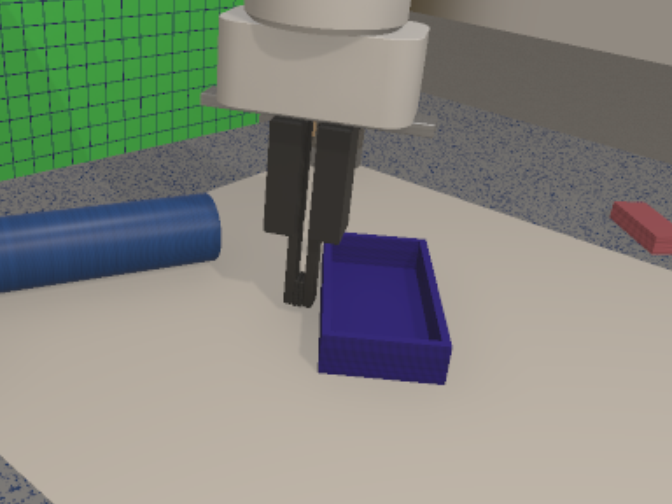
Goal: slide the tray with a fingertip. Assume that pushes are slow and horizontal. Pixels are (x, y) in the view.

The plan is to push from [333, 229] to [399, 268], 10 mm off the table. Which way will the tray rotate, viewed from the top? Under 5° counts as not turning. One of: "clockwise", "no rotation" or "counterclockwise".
clockwise
